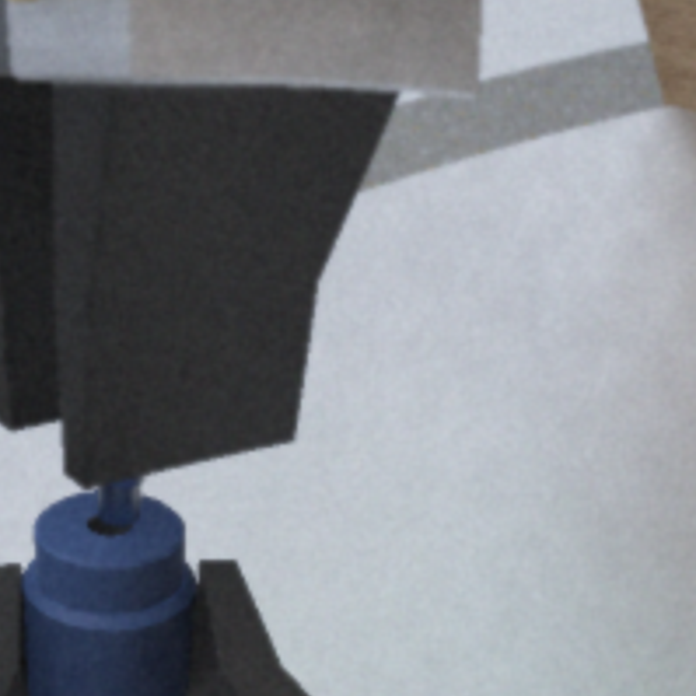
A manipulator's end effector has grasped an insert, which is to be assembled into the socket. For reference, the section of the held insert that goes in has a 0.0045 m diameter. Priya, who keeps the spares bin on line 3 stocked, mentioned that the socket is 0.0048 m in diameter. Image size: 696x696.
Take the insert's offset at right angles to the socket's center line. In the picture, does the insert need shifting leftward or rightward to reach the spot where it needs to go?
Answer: It needs shifting leftward.
